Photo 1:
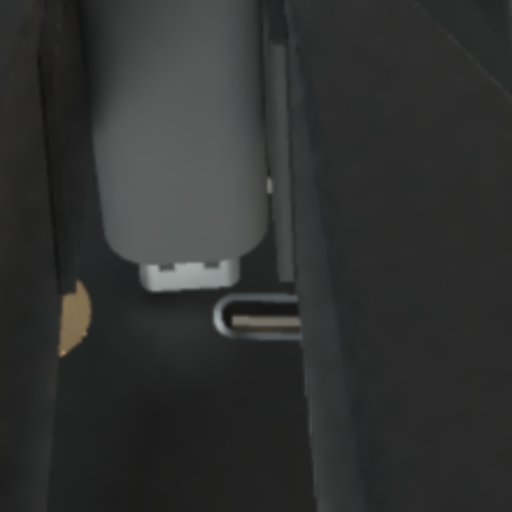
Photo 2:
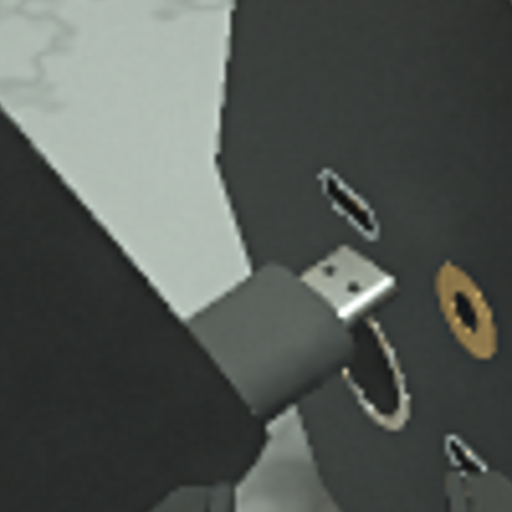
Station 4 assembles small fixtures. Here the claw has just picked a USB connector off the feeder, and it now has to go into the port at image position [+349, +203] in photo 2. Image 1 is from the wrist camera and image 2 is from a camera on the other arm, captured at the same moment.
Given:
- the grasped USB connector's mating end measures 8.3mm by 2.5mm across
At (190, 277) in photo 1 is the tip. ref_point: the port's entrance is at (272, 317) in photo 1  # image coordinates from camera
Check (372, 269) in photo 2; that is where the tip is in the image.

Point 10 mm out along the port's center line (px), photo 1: (284, 258)
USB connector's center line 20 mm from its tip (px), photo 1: (178, 120)
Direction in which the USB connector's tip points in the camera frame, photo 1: [0.00, 0.74, 0.67]
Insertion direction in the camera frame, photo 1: [-0.12, 0.64, 0.76]
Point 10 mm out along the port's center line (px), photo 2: (256, 244)
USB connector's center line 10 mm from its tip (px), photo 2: (287, 329)
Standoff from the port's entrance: 2 mm
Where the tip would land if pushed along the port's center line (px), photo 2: (391, 261)
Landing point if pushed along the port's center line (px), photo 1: (189, 289)

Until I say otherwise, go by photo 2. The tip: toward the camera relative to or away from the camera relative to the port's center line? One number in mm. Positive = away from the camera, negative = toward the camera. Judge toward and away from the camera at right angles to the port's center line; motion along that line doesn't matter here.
-4

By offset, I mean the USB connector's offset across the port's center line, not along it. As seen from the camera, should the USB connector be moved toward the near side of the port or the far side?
far

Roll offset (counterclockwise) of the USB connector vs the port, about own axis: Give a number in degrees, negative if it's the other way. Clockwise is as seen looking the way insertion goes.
2

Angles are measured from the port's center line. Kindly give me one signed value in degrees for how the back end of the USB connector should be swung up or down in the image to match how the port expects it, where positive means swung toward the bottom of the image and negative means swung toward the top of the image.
-10°

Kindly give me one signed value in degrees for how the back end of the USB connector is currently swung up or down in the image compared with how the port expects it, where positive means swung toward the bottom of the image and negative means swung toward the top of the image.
+10°

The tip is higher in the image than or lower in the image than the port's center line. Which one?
Lower

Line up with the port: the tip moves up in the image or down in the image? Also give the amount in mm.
6 mm up
